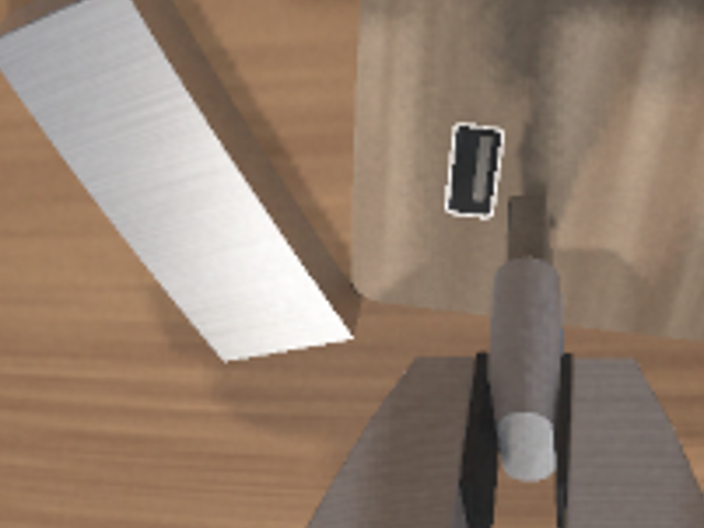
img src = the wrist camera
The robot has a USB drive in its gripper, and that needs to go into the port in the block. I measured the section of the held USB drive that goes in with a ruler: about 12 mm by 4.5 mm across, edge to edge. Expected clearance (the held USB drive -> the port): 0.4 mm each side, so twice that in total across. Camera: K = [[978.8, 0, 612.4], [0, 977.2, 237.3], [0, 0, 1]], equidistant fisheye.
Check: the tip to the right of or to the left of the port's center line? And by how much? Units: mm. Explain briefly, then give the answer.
Tip at (531, 233), port at (474, 172)
Gap along the axis ≈ 3.7 mm
Pushed straight in, it lands at (532, 213)
Its miss has a component of 62.9 px to the right
Scale that way ≈ 8.33 px/mm
Offset = 62.9 / 8.33 = 7.6 mm
Answer: Right, 7.6 mm

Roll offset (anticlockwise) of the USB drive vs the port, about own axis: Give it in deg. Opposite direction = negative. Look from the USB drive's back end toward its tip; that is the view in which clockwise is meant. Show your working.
Across its tip, its midline runs from (512, 234) to (549, 232)
Matched to the port, that would run from (512, 231) to (549, 235)
So it's rolled about 11° anticlockwise
Answer: 11

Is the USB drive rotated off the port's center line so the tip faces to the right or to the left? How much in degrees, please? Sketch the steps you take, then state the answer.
Tip at (531, 233)
30 mm back along its center line: (526, 438)
If it were straight, that would be at (517, 431)
The difference has a component of 10.2 px to the right
At about 10.3 px/mm, that's 10.2 / 10.3 = 1.0 mm
Its back end leans asin(1.0 / 30) = 2° that way, so its tip points to the left
Answer: Left, 2°

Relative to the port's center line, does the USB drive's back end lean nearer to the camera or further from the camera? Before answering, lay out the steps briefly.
If it were straight, the USB drive would be seen about 40° from end-on
It's seen about 42° from end-on
Its back end leans 42 - 40 = 2° further from the camera, so its tip points nearer to the camera
Answer: Further

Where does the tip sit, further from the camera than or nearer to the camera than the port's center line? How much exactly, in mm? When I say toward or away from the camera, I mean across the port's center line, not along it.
Further, 5.3 mm

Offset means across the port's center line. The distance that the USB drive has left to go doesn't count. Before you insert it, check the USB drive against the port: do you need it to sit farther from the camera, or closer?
Closer

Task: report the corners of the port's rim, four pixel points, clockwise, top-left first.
(457, 124), (502, 130), (490, 216), (447, 210)

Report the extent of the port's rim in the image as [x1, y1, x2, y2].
[447, 124, 502, 216]

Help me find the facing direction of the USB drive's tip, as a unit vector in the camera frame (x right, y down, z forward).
[-0.05, -0.67, 0.74]

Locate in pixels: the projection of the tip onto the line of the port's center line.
(470, 191)
